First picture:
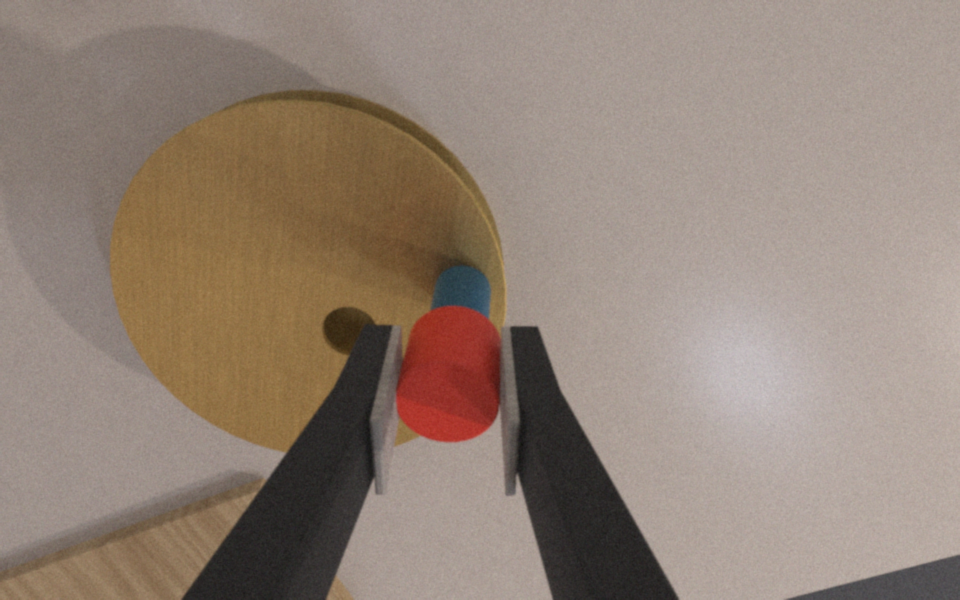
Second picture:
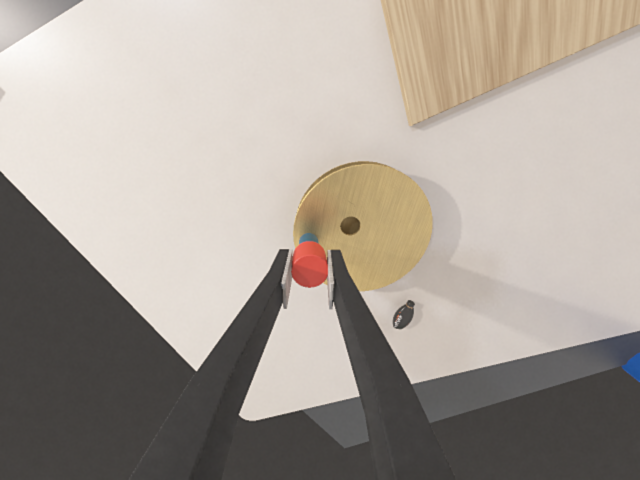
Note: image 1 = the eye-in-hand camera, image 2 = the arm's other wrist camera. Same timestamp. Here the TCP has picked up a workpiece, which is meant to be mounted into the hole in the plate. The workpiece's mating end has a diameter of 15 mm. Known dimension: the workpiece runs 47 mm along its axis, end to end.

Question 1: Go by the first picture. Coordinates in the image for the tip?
(462, 290)
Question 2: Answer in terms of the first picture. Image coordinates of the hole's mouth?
(349, 331)
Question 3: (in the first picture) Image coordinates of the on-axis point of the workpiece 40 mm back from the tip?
(449, 383)
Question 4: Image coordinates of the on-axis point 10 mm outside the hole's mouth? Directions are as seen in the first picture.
(343, 349)
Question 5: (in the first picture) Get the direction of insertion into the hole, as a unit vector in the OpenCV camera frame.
[-0.01, -0.44, 0.90]
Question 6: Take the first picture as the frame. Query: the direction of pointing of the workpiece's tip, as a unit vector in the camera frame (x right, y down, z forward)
[0.05, -0.51, 0.86]
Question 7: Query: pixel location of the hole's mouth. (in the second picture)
(350, 226)
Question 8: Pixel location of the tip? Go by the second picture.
(308, 242)
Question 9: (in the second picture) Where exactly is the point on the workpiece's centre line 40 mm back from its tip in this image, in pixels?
(309, 266)
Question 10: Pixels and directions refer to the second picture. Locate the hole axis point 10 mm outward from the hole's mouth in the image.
(352, 231)
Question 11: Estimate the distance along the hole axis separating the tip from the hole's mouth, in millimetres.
1 mm
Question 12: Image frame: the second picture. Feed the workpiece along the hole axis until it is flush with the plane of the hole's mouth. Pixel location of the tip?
(308, 241)
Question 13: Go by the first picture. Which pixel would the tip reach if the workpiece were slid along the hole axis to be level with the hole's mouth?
(463, 289)
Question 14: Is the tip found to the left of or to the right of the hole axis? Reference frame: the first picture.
Right
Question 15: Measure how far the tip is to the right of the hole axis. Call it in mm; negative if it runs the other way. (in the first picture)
28
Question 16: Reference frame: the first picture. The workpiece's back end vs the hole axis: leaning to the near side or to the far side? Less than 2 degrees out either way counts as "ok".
Far side
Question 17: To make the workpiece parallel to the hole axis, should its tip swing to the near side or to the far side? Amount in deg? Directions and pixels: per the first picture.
Far side, 5 degrees
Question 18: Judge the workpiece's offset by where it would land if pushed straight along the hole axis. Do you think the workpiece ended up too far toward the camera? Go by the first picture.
Yes
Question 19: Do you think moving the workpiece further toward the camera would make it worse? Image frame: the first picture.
Yes
